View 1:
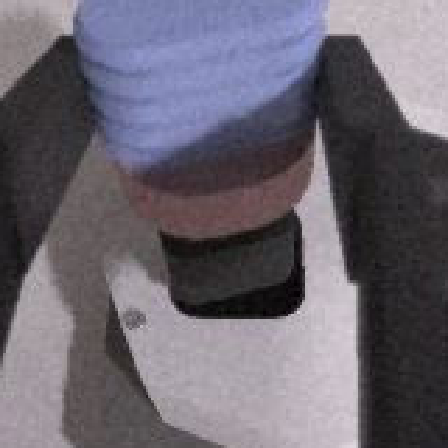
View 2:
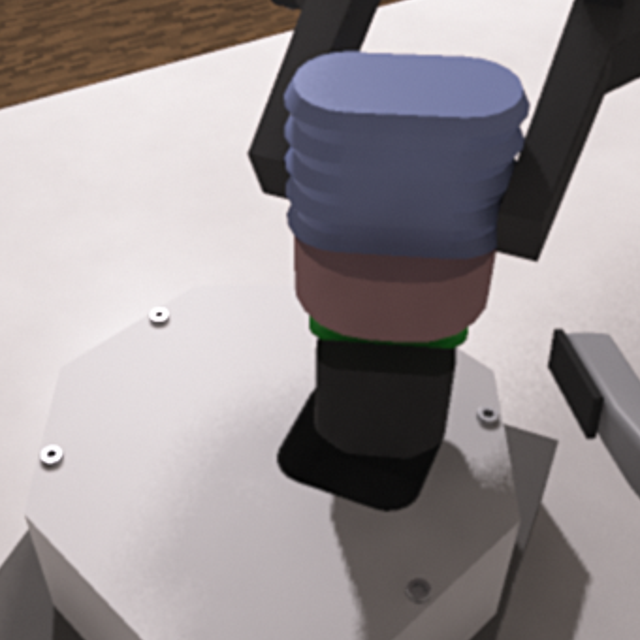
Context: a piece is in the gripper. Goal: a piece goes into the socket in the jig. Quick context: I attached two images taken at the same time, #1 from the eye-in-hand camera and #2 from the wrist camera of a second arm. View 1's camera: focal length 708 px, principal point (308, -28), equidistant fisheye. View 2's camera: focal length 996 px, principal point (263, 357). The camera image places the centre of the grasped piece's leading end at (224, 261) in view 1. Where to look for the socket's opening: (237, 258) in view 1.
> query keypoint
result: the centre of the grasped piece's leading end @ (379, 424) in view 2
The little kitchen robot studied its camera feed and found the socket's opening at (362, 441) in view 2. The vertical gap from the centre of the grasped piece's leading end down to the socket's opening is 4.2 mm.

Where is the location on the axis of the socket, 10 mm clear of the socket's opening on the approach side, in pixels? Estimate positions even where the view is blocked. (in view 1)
(235, 240)
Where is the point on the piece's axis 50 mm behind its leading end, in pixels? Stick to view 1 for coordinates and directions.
(212, 141)
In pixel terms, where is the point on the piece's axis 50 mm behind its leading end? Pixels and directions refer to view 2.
(393, 257)
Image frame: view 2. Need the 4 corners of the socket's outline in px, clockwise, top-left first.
(324, 375), (450, 414), (406, 516), (270, 470)
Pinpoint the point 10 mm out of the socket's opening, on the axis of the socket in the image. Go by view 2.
(364, 413)
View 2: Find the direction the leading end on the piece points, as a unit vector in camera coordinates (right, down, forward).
[0.03, 0.70, 0.71]
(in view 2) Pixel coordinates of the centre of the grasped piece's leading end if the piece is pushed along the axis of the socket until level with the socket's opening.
(378, 436)
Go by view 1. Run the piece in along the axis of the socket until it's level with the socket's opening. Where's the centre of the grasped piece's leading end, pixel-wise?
(225, 269)
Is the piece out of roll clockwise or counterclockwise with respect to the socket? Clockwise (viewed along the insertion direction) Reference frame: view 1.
Counterclockwise
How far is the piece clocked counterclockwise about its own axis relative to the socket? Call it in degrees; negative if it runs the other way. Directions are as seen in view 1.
+17.0
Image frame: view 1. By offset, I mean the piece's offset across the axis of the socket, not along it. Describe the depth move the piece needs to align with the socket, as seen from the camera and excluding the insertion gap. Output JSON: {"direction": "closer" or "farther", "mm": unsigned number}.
{"direction": "farther", "mm": 2.7}
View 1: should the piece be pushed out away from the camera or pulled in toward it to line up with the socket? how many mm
pushed out away from the camera, 2.7 mm
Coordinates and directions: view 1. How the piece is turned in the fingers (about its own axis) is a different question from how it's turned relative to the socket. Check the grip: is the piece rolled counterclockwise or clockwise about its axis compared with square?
Counterclockwise
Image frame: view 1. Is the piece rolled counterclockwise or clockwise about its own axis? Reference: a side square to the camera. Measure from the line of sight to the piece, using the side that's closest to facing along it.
Counterclockwise
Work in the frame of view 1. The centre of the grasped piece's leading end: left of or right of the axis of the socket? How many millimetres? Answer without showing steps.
Left, 3.2 mm
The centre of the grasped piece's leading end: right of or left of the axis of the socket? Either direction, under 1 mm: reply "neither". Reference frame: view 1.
Left
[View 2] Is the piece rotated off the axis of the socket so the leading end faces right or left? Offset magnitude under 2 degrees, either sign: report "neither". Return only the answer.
neither
